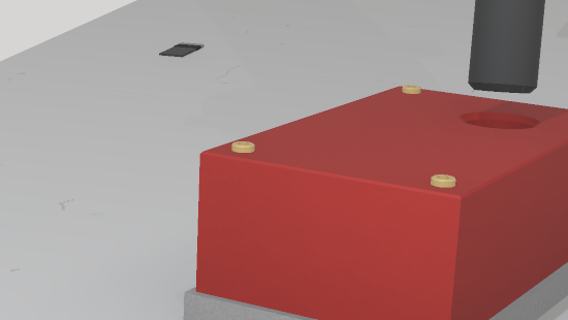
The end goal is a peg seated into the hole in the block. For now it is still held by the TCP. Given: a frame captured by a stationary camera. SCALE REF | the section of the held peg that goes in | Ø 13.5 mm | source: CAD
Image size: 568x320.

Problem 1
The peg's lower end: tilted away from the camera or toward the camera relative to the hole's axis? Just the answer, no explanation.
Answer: Toward
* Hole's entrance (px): (499, 120)
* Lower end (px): (501, 91)
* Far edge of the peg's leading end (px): (501, 92)
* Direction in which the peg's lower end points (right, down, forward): [-0.07, 0.99, 0.11]
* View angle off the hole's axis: 79°
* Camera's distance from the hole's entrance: 29.6 cm
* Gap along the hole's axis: 5.8 mm
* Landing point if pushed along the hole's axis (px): (499, 120)
